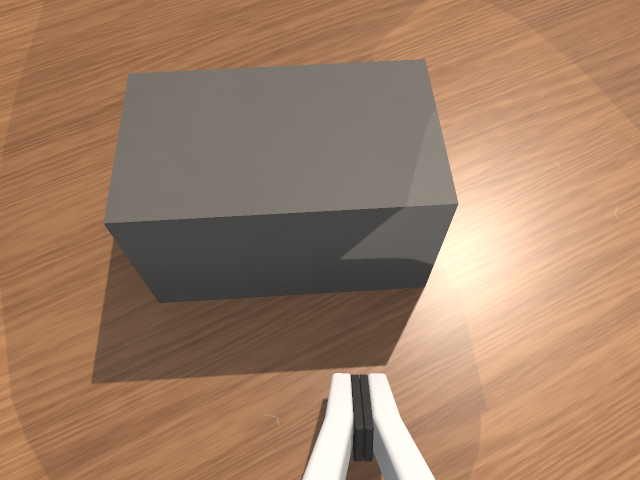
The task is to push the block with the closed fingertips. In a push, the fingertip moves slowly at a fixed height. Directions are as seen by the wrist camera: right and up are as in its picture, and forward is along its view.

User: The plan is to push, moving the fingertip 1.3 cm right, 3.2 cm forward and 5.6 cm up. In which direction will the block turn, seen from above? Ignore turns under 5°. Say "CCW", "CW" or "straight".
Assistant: CCW

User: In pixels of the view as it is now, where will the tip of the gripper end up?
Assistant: (389, 206)

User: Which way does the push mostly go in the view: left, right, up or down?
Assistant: up

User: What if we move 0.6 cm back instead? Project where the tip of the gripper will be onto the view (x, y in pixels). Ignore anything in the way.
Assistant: (360, 395)
